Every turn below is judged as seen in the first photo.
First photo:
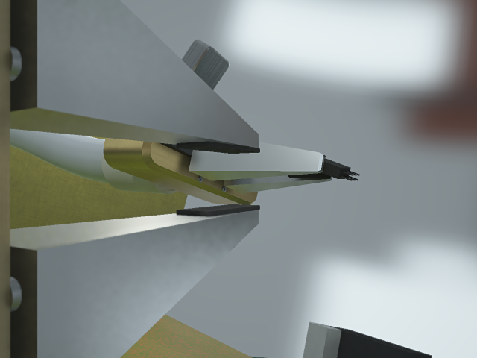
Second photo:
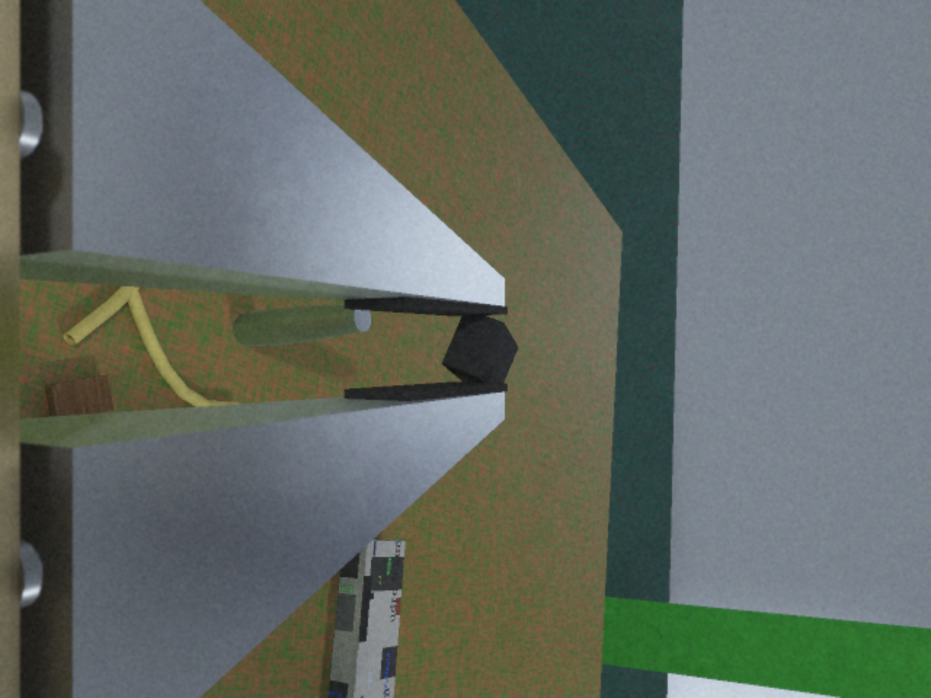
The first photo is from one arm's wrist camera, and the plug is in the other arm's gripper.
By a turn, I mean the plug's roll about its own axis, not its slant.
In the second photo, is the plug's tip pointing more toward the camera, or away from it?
away

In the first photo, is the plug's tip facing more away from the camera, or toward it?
toward

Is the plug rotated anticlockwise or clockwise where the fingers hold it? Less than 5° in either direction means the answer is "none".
anticlockwise
